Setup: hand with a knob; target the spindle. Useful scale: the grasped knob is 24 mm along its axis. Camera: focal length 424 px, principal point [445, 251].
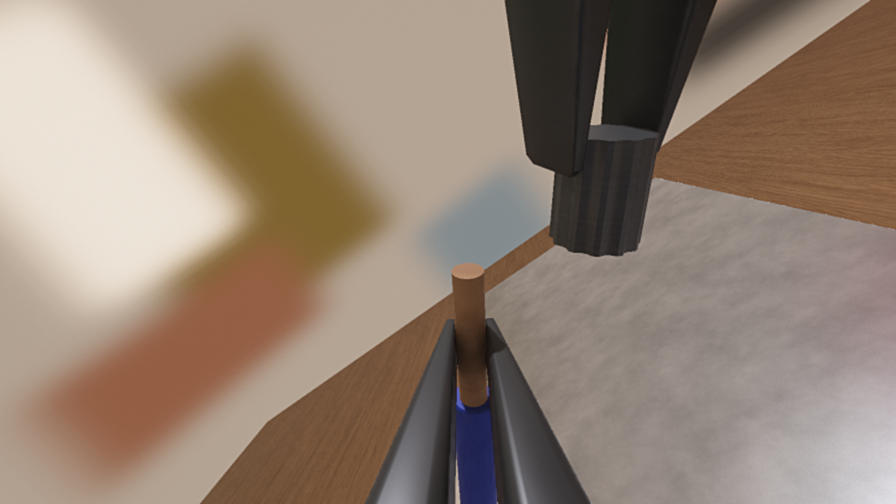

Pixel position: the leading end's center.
[593, 238]
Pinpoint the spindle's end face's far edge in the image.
[469, 263]
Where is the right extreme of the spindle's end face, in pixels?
[484, 271]
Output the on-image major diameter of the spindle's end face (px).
33 px
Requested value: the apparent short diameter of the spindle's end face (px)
16 px
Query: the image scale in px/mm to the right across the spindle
3.7
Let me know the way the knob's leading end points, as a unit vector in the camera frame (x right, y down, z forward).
[0.03, 0.90, 0.43]
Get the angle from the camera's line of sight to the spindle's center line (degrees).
61°
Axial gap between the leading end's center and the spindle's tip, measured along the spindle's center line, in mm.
12.4 mm
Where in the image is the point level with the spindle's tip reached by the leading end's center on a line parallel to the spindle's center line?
[588, 285]
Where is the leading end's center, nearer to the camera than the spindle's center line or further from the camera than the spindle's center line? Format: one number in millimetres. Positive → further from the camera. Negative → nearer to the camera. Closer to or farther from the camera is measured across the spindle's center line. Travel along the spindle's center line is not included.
-5.4
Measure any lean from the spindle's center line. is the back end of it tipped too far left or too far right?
right
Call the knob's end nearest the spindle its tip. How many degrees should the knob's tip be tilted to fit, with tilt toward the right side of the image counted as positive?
2°
